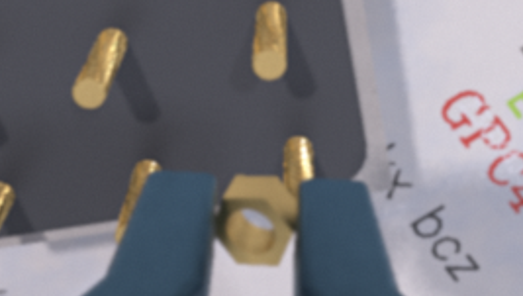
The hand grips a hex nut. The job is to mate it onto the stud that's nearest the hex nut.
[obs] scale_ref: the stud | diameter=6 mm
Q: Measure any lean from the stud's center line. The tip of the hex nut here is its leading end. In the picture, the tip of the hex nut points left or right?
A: right

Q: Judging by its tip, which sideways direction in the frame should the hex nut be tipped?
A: Left

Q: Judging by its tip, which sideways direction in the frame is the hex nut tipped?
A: Right
